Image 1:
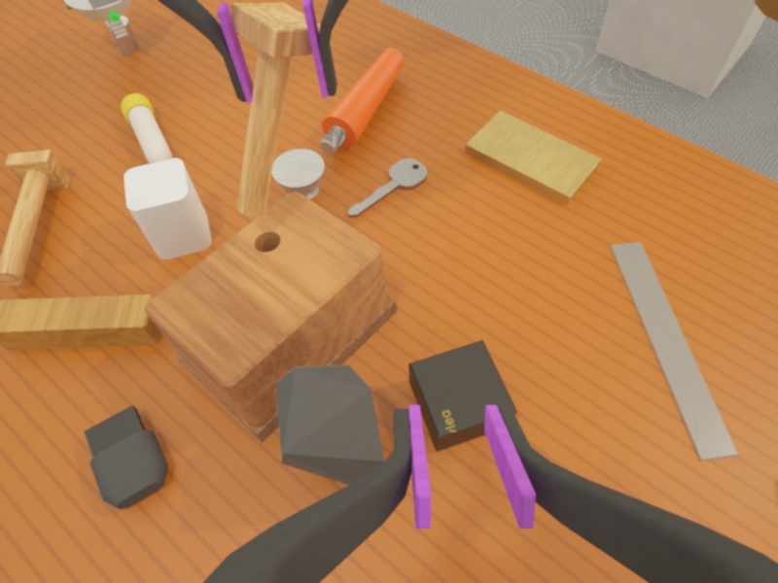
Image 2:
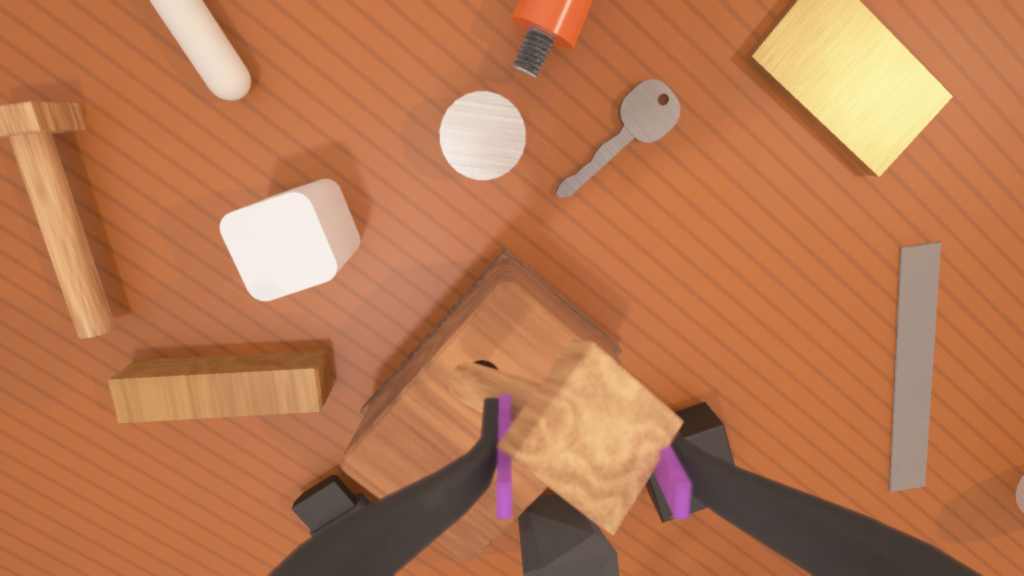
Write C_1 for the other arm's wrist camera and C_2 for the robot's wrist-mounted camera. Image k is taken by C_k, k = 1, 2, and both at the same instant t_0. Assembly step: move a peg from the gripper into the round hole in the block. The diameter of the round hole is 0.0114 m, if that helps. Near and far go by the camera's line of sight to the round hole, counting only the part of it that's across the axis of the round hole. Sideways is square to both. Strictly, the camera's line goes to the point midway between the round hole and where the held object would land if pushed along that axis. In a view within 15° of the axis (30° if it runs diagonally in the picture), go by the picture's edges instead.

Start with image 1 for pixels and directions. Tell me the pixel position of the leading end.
(251, 208)
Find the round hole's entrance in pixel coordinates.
(267, 241)
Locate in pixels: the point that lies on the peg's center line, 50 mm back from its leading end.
(269, 92)
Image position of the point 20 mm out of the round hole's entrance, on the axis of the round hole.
(254, 209)
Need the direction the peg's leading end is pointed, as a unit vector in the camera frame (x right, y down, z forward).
[-0.27, 0.74, 0.62]
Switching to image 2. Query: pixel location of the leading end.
(467, 382)
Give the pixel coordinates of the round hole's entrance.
(482, 377)
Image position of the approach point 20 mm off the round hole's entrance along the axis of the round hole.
(479, 404)
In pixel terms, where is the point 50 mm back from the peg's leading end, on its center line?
(538, 411)
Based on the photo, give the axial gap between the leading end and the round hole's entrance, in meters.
0.0154 m
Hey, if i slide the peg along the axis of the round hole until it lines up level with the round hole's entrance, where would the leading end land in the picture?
(471, 362)
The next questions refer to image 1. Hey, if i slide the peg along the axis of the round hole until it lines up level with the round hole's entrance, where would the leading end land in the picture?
(261, 233)
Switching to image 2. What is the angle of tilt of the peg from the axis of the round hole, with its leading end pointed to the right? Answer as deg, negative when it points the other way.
-18
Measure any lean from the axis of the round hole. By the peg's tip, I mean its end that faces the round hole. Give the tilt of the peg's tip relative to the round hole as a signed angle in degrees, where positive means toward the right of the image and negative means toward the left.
-18°
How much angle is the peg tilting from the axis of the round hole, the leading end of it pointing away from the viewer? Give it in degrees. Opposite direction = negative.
+18
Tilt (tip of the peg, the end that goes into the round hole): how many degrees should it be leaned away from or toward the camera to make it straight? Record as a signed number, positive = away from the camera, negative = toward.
-18°
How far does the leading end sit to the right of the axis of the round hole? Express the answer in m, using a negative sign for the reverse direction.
-0.0041
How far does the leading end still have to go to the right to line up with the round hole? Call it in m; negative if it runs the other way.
+0.0041
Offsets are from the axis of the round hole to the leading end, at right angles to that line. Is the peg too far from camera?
No
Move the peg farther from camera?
Yes
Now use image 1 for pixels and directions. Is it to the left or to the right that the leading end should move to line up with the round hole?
Right
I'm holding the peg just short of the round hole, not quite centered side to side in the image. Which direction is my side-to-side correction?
Rightward.
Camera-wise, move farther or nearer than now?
Nearer
